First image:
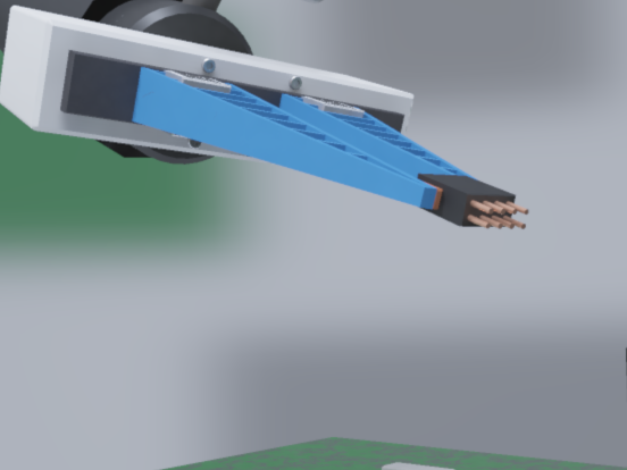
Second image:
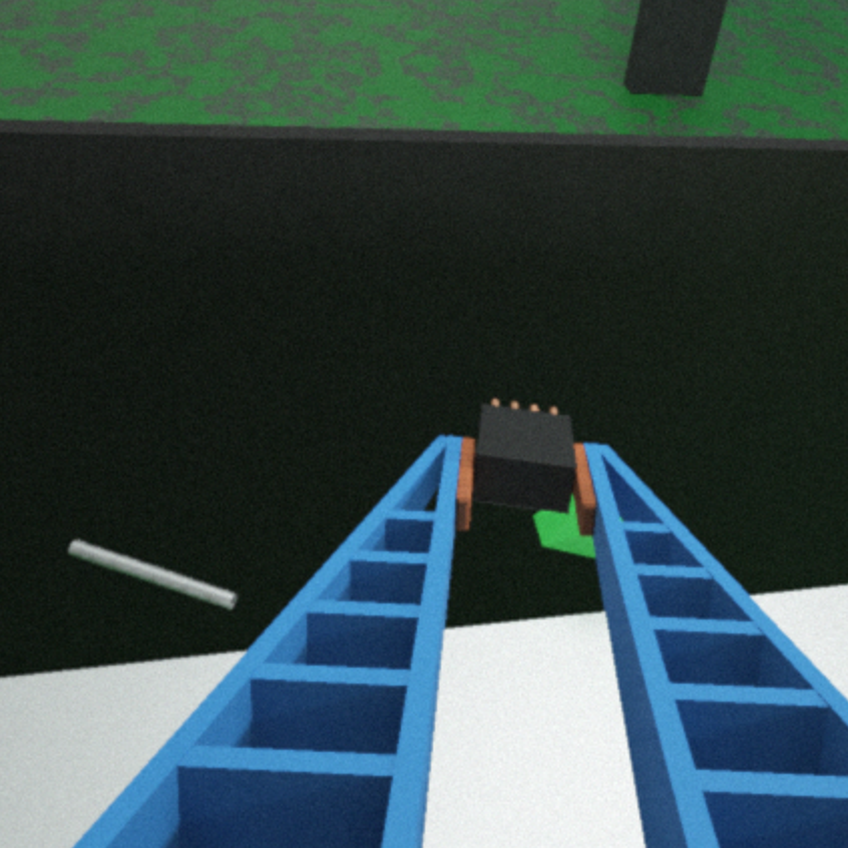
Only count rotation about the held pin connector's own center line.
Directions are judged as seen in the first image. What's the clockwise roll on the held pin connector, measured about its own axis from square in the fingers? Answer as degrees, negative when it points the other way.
-4.9
